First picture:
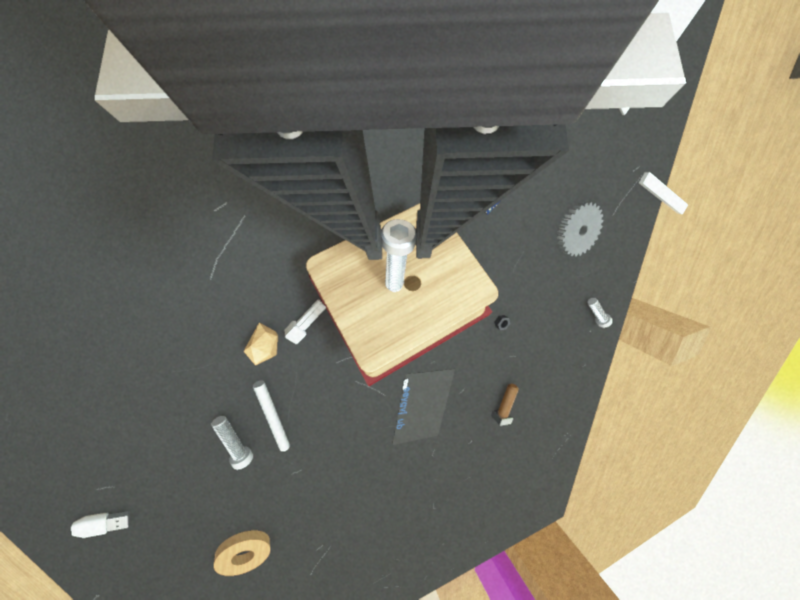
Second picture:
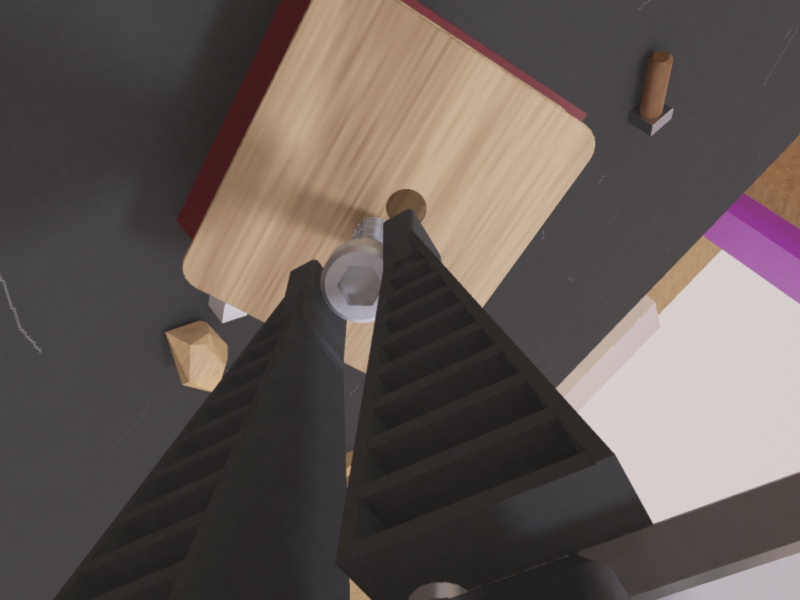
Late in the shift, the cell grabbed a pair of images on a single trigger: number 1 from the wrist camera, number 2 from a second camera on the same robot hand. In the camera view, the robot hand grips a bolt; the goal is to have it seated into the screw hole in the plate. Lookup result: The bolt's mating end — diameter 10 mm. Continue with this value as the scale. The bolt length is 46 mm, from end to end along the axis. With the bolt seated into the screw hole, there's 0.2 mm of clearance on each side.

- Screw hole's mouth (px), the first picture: (412, 282)
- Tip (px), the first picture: (394, 284)
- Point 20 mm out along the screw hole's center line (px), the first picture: (414, 267)
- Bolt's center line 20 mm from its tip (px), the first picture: (396, 264)
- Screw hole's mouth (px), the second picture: (406, 208)
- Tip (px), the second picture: (373, 235)
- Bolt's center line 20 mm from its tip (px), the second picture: (369, 253)
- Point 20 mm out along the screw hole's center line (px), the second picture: (407, 236)
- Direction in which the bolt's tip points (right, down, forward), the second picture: [0.02, -0.30, 0.95]
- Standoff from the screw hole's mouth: 1.7 mm
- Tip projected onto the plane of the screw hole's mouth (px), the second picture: (374, 232)
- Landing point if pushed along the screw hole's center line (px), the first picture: (394, 285)
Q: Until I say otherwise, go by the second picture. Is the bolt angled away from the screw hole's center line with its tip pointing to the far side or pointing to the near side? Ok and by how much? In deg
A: 7.8° to the far side
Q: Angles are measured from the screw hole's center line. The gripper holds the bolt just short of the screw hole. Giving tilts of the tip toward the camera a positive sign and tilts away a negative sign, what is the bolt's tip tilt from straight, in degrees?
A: -7.8°
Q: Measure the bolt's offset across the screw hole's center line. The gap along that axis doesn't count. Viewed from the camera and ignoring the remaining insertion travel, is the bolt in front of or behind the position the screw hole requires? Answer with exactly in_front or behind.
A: behind
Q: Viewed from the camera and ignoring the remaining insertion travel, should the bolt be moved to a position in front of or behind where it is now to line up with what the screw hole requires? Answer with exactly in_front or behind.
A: in_front
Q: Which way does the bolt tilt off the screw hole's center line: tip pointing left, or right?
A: Right
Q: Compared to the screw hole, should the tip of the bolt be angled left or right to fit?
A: Left.
